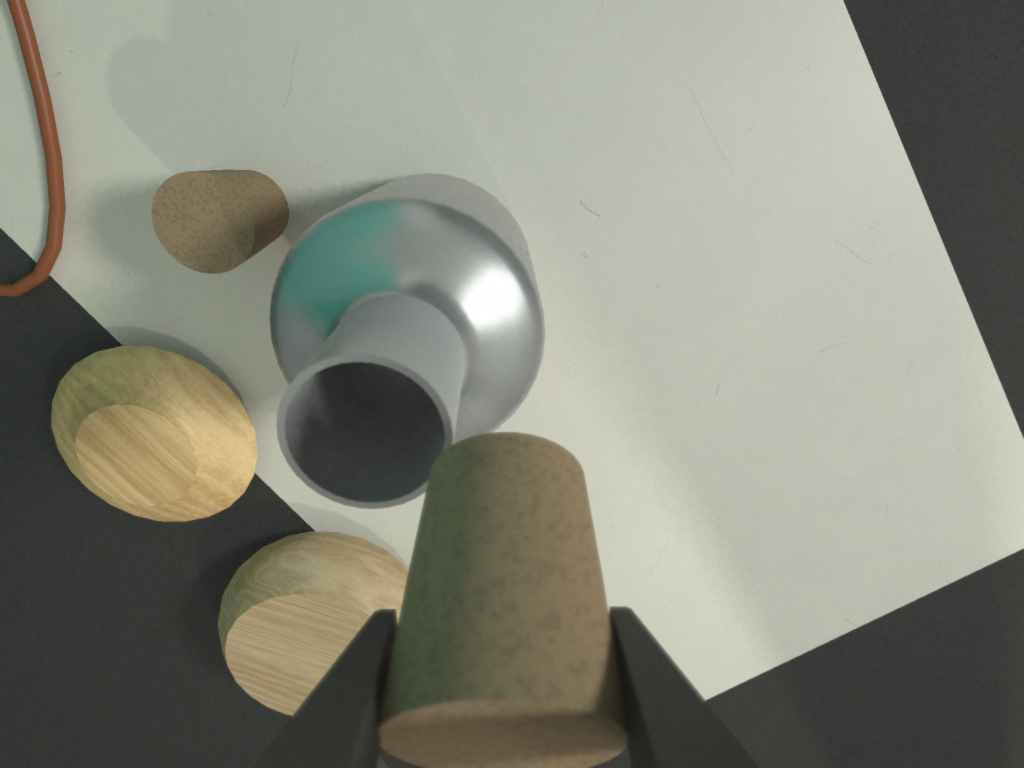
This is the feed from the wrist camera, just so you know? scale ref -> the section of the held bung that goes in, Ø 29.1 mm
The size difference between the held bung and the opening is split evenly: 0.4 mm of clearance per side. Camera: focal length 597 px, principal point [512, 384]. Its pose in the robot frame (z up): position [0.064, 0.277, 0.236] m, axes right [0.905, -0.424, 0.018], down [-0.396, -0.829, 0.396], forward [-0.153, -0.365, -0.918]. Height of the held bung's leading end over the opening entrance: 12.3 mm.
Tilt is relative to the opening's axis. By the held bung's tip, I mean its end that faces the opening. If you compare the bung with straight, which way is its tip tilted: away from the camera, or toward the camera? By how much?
Toward the camera, 21 degrees
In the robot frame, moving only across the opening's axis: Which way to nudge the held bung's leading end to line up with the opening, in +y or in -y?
+y
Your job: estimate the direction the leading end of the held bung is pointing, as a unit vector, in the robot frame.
[0.17, 0.31, -0.94]
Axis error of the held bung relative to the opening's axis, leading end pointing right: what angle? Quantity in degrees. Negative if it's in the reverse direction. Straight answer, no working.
-3
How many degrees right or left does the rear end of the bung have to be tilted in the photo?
3° left.
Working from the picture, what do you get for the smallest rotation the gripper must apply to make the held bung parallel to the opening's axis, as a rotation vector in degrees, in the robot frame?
[-18, 10, 0]
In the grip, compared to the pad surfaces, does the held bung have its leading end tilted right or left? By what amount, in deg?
right, 1°
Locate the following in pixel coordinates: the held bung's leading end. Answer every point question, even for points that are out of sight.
[507, 483]
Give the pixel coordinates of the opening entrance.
[365, 435]
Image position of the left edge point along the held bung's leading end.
[430, 472]
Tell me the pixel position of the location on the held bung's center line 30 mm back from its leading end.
[503, 664]
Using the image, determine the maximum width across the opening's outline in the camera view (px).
162 px
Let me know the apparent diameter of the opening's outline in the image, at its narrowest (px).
138 px
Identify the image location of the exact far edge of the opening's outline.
[355, 501]
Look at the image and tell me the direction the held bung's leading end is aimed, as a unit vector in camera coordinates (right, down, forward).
[0.01, -0.69, 0.72]
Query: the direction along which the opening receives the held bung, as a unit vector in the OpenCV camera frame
[-0.02, -0.40, 0.92]
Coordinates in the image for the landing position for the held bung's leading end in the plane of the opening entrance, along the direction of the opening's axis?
[506, 447]
